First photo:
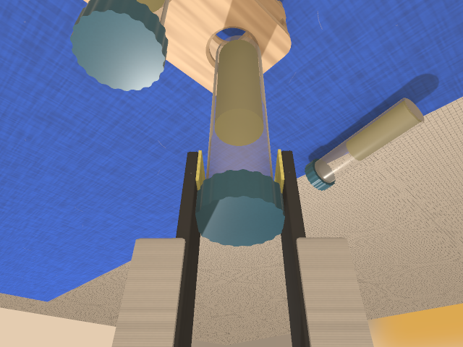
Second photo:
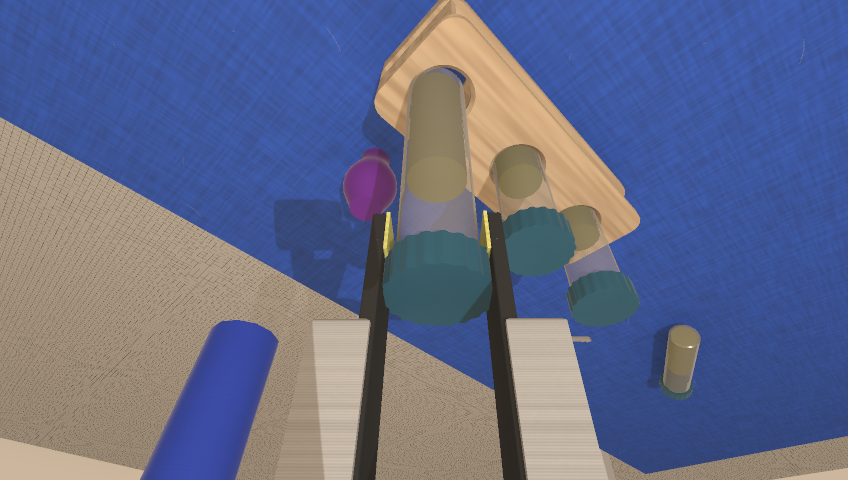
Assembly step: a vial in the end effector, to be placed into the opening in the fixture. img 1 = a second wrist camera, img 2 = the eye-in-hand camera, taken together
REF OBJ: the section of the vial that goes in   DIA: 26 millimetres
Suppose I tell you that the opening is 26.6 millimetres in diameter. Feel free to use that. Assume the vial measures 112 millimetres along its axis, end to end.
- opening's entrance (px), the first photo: (232, 51)
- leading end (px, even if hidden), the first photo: (238, 56)
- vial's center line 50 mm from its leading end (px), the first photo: (238, 111)
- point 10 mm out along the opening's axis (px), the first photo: (232, 62)
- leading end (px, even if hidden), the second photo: (435, 93)
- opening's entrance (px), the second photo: (443, 97)
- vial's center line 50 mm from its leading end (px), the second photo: (436, 160)
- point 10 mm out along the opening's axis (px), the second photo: (443, 107)
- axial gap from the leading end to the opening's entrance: 1.1 mm
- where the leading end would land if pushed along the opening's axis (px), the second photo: (435, 92)
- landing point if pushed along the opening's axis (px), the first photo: (238, 55)
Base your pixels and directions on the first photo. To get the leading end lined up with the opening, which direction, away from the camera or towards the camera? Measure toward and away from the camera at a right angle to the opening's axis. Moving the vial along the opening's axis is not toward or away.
towards
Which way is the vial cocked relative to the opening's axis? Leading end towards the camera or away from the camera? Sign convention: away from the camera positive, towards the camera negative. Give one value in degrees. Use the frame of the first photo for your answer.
4
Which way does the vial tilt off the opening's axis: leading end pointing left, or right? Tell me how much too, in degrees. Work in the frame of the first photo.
right, 1°
